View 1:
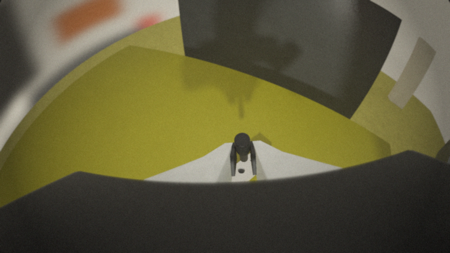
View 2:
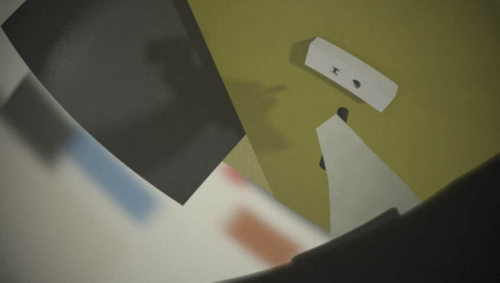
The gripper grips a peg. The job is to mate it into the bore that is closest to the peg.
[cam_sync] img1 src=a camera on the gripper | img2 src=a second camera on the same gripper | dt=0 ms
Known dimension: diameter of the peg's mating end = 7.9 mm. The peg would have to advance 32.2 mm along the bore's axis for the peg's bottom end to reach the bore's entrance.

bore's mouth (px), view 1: [241, 170]
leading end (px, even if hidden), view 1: [243, 158]
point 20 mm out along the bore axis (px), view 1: [243, 162]
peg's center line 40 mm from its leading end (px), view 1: [242, 141]
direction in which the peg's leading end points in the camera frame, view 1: [0.14, 0.49, 0.86]
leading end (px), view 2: [343, 110]
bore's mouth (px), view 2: [355, 84]
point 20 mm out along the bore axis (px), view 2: [347, 99]
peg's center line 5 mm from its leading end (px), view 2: [342, 115]
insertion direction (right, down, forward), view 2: [0.62, -0.71, 0.33]
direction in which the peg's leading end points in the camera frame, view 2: [0.43, -0.80, 0.42]
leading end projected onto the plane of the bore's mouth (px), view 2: [357, 84]
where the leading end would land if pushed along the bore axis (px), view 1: [240, 171]

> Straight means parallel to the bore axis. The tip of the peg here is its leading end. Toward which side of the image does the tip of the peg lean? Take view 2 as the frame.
Left

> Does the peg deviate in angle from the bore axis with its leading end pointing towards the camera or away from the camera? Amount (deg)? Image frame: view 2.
Unclear from this view: probably between 13° towards and 21° away. I'd look again from closer, or from another side.

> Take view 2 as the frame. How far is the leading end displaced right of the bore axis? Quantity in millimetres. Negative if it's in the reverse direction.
1.4

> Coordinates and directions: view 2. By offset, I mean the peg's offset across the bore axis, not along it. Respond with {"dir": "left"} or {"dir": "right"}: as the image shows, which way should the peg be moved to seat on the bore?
{"dir": "left"}

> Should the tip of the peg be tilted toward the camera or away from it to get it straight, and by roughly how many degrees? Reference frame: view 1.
Toward the camera, 12°

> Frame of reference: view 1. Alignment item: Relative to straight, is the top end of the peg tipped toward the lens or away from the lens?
The top end is tipped 12° toward the lens.
